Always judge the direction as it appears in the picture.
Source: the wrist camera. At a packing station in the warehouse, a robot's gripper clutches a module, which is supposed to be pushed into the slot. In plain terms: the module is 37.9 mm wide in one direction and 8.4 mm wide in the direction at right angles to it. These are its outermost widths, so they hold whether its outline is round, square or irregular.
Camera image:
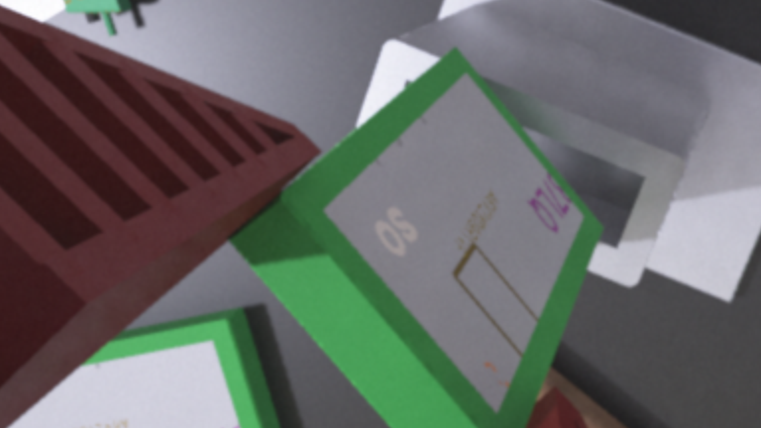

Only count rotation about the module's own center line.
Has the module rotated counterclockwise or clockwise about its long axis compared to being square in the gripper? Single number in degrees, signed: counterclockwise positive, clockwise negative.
-5

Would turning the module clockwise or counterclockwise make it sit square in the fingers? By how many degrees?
Counterclockwise, 5°
